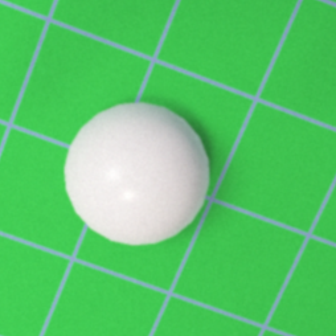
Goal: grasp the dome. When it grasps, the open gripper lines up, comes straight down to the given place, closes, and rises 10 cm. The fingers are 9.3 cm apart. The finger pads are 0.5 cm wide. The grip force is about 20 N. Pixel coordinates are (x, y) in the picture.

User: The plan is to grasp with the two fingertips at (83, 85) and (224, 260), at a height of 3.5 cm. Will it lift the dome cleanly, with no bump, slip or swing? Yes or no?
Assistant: No
